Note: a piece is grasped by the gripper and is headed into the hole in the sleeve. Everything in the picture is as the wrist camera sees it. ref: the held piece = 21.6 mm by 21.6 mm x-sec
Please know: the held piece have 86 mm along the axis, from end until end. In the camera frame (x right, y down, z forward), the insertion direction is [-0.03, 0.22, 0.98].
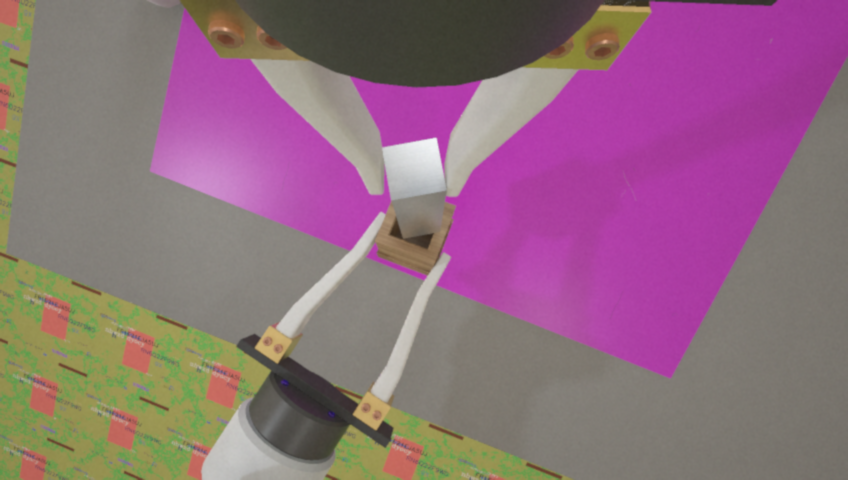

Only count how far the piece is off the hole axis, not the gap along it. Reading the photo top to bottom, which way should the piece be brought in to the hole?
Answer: Toward the bottom

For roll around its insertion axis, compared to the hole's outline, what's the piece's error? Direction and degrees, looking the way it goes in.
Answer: Counterclockwise 31°

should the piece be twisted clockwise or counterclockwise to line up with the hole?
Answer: clockwise

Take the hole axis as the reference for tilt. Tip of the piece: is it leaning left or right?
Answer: Right.

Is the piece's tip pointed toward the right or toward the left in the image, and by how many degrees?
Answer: Toward the right, 2°

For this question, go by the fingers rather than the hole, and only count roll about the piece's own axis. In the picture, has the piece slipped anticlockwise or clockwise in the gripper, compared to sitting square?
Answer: anticlockwise

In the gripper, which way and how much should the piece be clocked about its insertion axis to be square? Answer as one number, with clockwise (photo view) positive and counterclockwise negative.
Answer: 11°

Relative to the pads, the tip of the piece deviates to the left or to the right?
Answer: right

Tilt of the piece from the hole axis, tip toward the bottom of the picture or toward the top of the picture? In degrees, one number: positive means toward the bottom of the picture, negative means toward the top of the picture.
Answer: -2

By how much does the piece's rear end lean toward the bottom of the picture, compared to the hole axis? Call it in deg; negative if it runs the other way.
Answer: 2

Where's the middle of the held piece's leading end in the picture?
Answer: (418, 217)

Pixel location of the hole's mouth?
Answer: (416, 223)

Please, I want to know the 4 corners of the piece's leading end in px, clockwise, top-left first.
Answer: (396, 202), (433, 196), (440, 231), (403, 238)

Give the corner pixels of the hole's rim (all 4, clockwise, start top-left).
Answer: (404, 197), (442, 211), (427, 249), (389, 234)

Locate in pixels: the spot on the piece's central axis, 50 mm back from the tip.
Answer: (416, 193)

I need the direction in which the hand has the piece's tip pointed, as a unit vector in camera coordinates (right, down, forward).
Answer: [0.00, 0.18, 0.98]

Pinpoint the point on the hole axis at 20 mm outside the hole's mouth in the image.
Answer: (416, 214)

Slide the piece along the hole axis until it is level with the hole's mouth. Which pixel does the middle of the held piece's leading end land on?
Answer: (418, 220)
